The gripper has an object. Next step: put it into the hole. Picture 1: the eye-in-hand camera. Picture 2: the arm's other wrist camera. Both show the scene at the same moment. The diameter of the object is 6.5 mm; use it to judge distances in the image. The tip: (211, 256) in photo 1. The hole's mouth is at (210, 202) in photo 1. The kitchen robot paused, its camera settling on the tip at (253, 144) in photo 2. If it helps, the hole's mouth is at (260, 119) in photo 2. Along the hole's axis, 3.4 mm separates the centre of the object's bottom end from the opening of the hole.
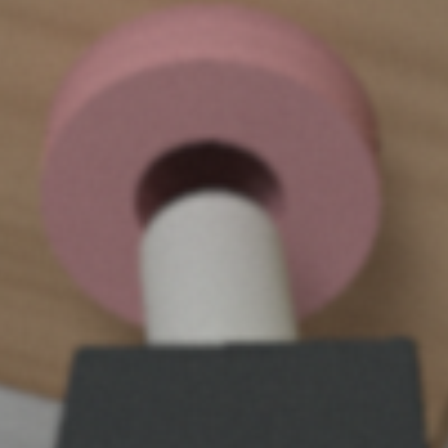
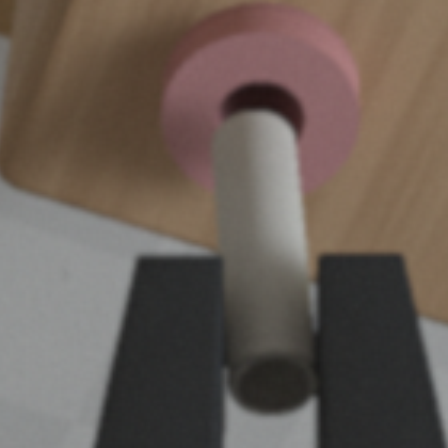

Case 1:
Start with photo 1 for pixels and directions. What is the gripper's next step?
Tilt the object's tail end 5 deg to the left and 4 deg away from the viewer, pivoting on its tip. Shift the object 1 mm toward the viewer. Then push it straight in.
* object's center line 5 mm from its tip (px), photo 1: (219, 316)
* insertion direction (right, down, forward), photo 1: [0.00, -0.61, 0.79]
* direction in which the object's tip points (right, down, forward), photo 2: [-0.04, -0.72, 0.69]
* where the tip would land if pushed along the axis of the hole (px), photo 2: (253, 121)
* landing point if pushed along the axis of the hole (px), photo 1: (213, 213)
